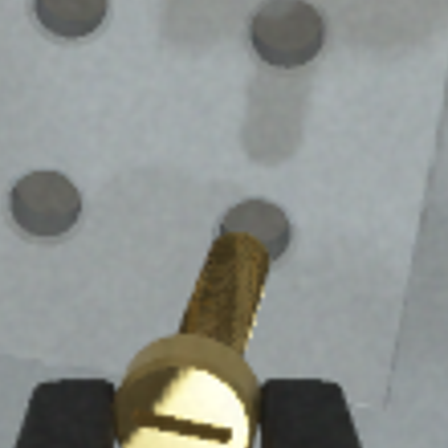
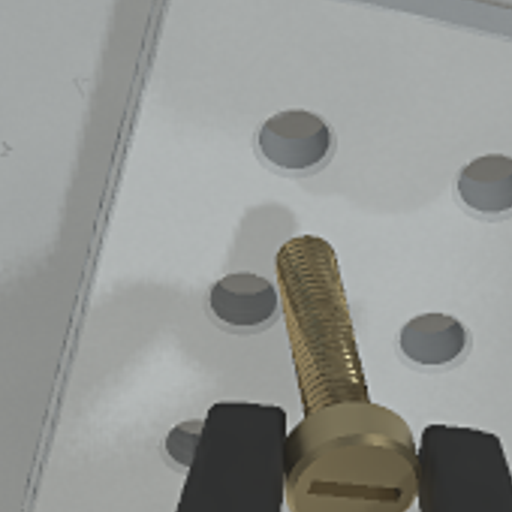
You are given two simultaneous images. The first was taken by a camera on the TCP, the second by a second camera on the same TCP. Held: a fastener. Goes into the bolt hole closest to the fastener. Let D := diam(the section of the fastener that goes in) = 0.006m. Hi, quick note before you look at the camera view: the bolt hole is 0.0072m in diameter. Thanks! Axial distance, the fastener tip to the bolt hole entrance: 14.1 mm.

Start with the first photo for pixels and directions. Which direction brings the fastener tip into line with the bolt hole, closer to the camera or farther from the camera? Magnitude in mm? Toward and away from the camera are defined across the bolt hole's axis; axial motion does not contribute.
farther, 3.8 mm
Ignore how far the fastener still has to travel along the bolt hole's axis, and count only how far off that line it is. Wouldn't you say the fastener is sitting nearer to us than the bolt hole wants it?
Yes
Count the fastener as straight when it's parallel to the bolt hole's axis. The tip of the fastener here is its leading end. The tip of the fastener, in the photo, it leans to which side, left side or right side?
right
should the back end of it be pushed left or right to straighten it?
right
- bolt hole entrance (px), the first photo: x=255, y=235
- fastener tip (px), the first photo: x=239, y=259
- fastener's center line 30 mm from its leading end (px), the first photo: x=184, y=419
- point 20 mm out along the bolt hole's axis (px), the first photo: x=256, y=325
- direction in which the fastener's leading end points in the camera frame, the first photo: [0.16, -0.29, 0.94]
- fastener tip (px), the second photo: x=304, y=258
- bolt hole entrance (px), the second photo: x=294, y=143
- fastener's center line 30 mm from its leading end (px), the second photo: x=353, y=480
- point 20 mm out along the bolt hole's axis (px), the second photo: x=292, y=263
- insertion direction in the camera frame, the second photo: [-0.03, -0.51, 0.86]
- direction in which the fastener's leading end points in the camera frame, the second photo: [-0.16, -0.52, 0.84]
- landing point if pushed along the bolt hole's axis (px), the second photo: x=305, y=175
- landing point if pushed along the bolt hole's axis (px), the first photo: x=240, y=200
